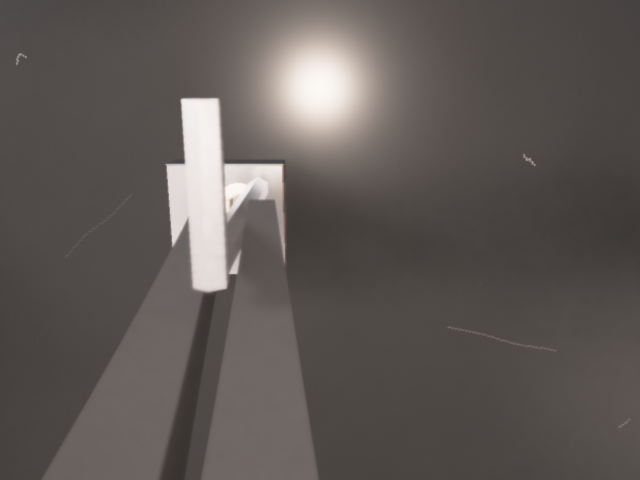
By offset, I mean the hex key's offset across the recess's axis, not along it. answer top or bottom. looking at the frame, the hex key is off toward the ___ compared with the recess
top

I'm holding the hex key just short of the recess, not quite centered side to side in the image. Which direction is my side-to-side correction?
Leftward.

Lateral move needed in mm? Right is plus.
-6.4 mm
